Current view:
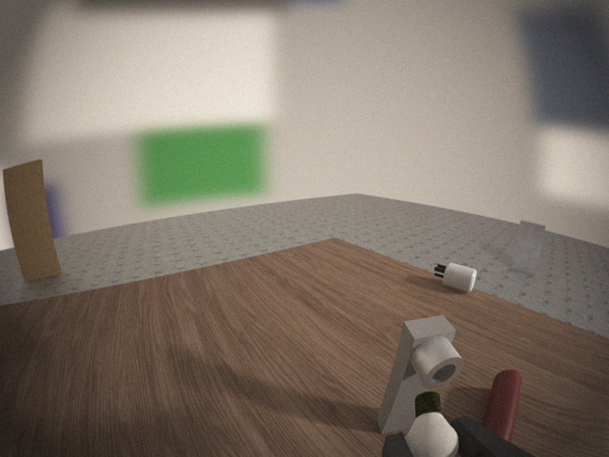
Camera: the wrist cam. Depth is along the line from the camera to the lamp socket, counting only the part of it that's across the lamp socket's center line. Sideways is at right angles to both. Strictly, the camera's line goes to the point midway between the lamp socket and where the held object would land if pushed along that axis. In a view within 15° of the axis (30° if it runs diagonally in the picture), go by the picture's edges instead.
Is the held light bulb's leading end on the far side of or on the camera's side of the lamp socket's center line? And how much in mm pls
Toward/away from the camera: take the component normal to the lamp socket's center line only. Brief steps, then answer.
Leading end at (427, 396), lamp socket at (444, 374)
Gap along the axis ≈ 2.9 mm
Pushed straight in, it lands at (424, 392)
Its miss has a component of 5.4 px away from the camera
Scale that way ≈ 0.99 px/mm
Offset = 5.4 / 0.99 = 5.5 mm
Answer: Far side, 5.5 mm

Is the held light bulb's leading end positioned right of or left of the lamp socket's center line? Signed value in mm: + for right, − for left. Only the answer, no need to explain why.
-11.6

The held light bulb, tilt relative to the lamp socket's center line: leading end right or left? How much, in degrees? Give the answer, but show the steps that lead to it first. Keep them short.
Leading end at (427, 396)
20 mm back along its center line: (429, 434)
If it were straight, that would be at (443, 430)
The difference has a component of 14.2 px left
At about 2.47 px/mm, that's 14.2 / 2.47 = 5.7 mm
Its tail end leans asin(5.7 / 20) = 17° that way, so its leading end points right
Answer: Right, 17°
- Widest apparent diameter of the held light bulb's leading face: 25 px
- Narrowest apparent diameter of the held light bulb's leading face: 12 px
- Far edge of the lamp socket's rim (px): (446, 379)
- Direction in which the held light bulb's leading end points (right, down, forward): [0.25, -0.35, 0.90]
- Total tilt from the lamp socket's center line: 17°
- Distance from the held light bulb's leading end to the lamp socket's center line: 12.9 mm
